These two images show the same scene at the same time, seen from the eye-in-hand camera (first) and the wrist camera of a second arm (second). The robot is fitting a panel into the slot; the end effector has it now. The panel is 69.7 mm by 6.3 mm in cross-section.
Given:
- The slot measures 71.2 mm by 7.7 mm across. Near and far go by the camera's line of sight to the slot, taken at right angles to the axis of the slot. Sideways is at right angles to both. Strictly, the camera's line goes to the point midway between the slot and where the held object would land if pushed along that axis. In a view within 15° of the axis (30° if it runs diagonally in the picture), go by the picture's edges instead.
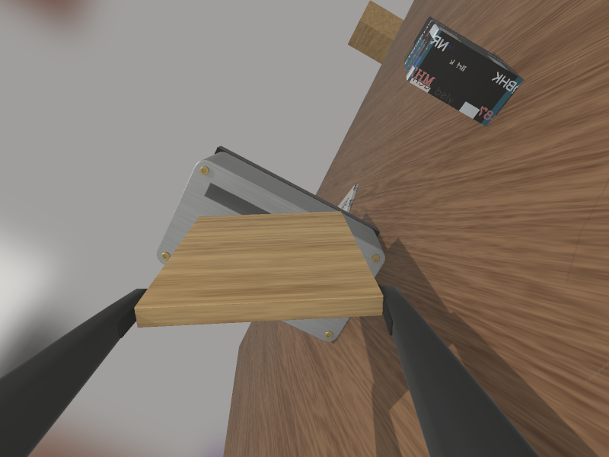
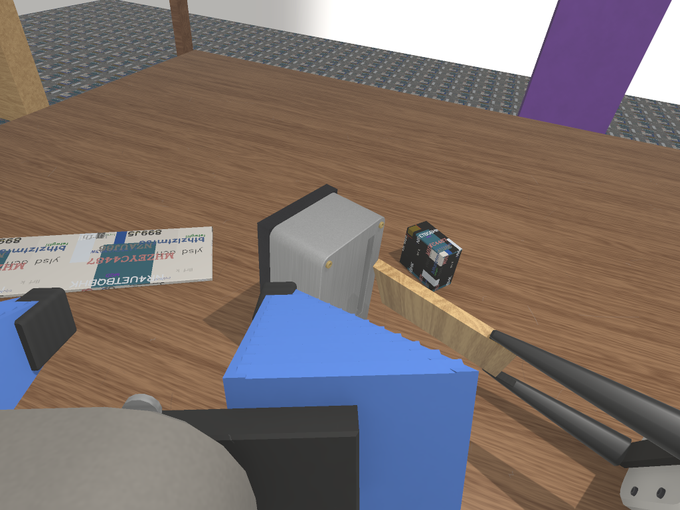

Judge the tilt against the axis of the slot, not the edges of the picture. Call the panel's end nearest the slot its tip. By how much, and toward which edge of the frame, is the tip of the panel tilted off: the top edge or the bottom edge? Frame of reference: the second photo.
2.5° toward the top edge

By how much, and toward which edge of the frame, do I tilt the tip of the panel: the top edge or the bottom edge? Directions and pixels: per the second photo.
2.5° toward the bottom edge

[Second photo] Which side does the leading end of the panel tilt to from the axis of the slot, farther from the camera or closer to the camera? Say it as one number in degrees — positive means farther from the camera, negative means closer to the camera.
-4.0

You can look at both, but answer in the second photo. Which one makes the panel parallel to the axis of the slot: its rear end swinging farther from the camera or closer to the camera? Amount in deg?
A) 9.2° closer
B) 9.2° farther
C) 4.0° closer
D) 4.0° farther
C

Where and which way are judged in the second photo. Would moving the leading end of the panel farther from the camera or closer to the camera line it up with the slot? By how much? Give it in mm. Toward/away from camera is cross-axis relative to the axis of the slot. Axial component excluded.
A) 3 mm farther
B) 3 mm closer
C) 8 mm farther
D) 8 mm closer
B

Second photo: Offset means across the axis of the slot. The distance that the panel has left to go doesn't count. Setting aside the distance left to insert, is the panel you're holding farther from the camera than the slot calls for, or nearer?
Farther

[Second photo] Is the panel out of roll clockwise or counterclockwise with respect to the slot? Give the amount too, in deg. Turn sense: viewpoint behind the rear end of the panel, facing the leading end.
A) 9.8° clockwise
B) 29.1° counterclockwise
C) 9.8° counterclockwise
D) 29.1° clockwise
B

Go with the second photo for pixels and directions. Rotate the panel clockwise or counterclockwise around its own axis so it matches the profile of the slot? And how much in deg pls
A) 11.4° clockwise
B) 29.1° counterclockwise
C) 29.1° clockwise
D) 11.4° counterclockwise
C
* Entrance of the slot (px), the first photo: [269, 221]
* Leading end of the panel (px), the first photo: [270, 219]
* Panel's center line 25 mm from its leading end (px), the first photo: [269, 236]
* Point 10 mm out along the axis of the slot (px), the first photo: [267, 226]
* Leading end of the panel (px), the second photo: [380, 282]
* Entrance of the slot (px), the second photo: [364, 278]
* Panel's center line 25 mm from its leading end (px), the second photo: [411, 303]
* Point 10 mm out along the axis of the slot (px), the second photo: [377, 285]
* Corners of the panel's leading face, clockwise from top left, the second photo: [378, 258], [386, 296], [381, 302], [372, 266]
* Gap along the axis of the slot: 10 mm
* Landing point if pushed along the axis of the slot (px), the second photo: [368, 276]
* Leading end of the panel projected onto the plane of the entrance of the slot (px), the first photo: [273, 214]
